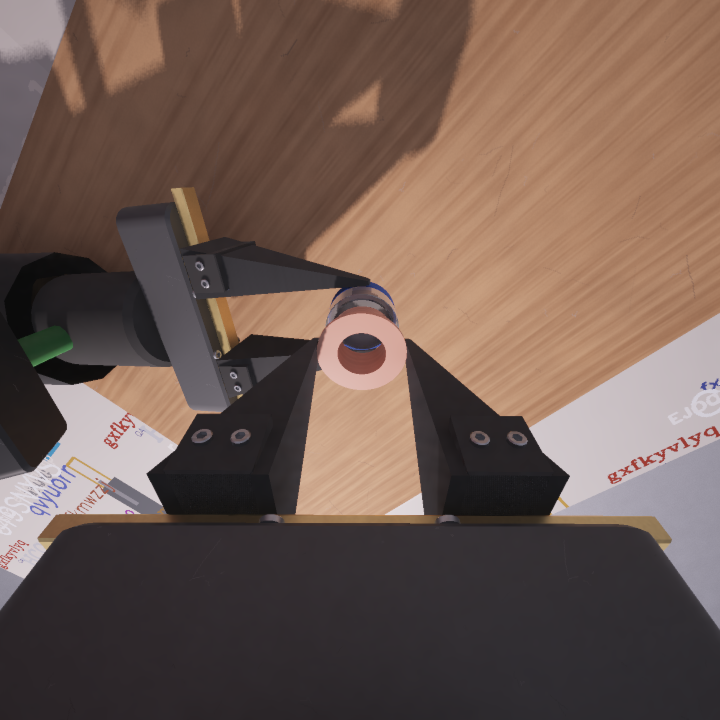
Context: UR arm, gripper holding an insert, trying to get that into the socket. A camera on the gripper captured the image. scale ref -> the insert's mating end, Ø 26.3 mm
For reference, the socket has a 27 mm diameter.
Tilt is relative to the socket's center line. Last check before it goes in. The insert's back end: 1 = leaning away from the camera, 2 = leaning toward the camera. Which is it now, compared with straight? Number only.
1

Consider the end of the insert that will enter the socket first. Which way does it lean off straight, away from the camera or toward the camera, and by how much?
Toward the camera, 6°
